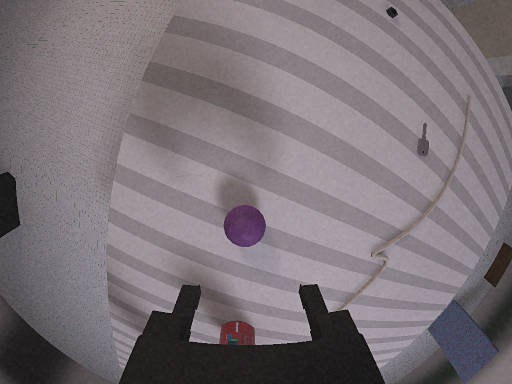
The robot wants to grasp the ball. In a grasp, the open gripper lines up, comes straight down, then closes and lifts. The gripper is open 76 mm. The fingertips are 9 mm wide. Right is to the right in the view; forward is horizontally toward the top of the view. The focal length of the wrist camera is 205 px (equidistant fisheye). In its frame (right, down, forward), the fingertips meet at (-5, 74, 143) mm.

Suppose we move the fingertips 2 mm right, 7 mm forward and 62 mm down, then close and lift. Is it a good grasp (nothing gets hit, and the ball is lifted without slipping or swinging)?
No.

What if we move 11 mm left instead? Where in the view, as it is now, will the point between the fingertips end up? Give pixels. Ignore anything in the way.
(235, 290)

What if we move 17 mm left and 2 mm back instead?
(228, 291)

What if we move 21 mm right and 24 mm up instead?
(281, 312)

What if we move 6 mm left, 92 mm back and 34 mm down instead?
(245, 323)

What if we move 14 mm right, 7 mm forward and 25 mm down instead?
(266, 263)

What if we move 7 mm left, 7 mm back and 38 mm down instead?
(242, 266)

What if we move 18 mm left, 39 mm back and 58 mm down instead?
(233, 278)

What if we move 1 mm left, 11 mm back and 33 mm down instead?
(248, 273)
